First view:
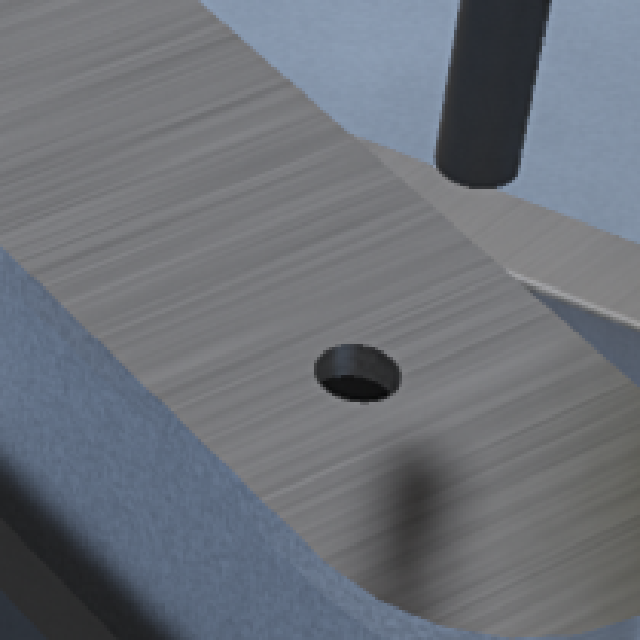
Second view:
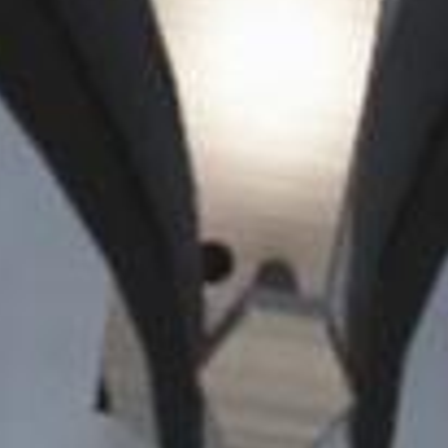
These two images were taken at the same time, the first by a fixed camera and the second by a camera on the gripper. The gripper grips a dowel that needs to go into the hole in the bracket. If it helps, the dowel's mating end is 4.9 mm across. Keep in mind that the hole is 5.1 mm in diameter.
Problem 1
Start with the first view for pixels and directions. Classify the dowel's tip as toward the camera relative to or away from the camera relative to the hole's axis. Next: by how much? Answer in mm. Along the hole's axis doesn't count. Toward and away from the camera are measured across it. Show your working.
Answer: Tip at (476, 162), hole at (358, 373)
Gap along the axis ≈ 11.7 mm
Pushed straight in, it lands at (447, 325)
Its miss has a component of 62.5 px away from the camera
Scale that way ≈ 11.16 px/mm
Offset = 62.5 / 11.16 = 5.6 mm
Answer: Away, 5.6 mm
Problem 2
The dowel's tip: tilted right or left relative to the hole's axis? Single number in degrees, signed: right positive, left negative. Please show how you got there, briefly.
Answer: Tip at (476, 162)
10 mm back along its center line: (503, 11)
If it were straight, that would be at (503, 11)
The difference has a component of 0.0 px right
At about 18.65 px/mm, that's 0.0 / 18.65 = 0.0 mm
Its tail end leans asin(0.0 / 10) = 0° that way
Answer: 0
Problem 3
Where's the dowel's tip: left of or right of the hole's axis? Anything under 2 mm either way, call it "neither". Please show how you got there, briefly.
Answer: Tip at (476, 162), hole at (358, 373)
Gap along the axis ≈ 11.7 mm
Pushed straight in, it lands at (447, 325)
Its miss has a component of 80.4 px right
Scale that way ≈ 17.39 px/mm
Offset = 80.4 / 17.39 = 4.6 mm
Answer: Right
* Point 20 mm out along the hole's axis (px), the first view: (403, 83)
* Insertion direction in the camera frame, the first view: [-0.11, 0.66, 0.75]
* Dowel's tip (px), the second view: (275, 281)
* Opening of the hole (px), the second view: (212, 262)
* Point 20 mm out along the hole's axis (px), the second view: (205, 287)
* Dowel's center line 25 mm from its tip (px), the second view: (275, 319)
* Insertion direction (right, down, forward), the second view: [-0.02, -0.29, 0.96]
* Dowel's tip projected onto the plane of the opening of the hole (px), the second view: (275, 267)
